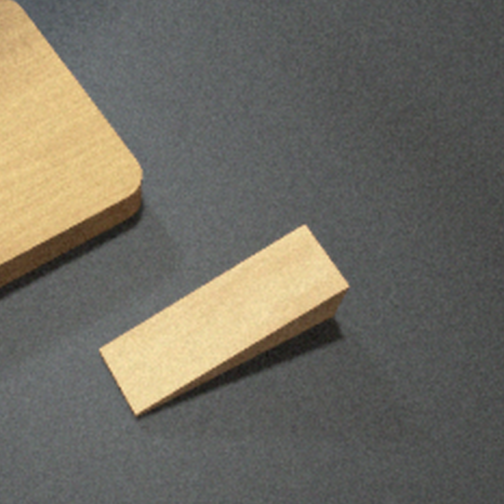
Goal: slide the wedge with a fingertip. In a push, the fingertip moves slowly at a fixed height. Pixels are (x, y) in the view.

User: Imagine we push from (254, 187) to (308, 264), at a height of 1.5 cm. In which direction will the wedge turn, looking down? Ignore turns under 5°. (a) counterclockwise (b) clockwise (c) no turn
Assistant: b
